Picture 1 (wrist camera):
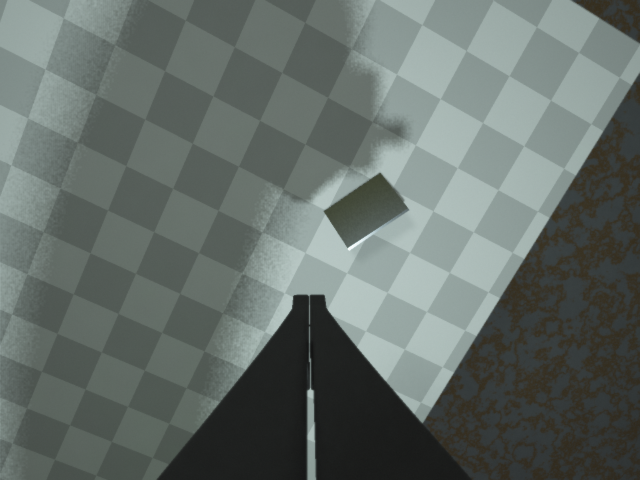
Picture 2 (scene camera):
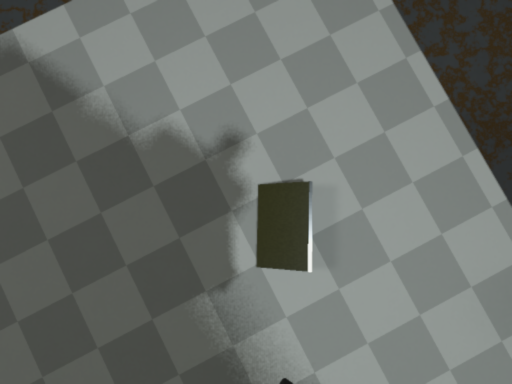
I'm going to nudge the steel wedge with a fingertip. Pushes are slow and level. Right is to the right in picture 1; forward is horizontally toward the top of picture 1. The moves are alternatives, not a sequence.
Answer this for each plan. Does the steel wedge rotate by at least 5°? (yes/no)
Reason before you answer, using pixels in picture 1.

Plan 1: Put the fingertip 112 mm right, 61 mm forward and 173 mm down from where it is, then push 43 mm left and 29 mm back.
Center of mass: (367, 214)
Path: (441, 164) to (389, 199)
The line of the push goes through the center of mass.
That leaves almost no lever to turn it.
Answer: no

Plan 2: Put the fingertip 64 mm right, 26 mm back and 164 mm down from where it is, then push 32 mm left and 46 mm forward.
Center of mass: (367, 214)
Path: (382, 268) to (347, 215)
Looking along the push, its line passes 15 mm left of the center of mass.
Pushing on the left turns it clockwise.
Answer: yes
